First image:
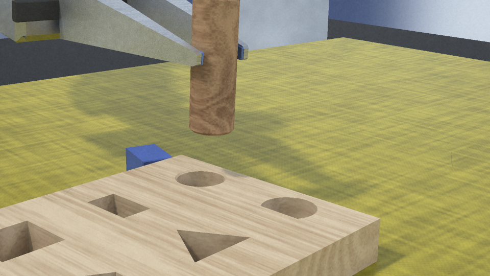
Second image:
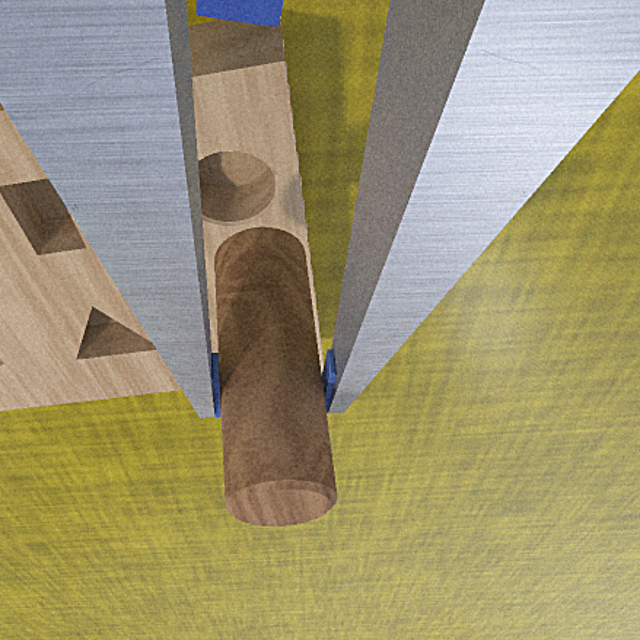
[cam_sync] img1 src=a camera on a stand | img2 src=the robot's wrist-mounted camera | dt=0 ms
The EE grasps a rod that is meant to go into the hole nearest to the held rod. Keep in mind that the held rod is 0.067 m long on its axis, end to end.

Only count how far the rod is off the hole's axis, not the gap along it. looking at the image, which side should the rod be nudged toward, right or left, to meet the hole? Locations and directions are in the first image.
left

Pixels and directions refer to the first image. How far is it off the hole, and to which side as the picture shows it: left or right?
5.3 mm to the right

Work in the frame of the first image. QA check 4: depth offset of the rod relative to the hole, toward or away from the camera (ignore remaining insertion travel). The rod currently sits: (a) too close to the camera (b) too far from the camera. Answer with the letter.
b

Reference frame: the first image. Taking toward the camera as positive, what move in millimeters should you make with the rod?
4.3 mm

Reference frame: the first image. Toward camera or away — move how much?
4.3 mm toward the camera.

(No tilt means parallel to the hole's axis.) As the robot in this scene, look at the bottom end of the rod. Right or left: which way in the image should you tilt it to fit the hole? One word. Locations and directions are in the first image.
right

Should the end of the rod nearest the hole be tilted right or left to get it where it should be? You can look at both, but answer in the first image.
right
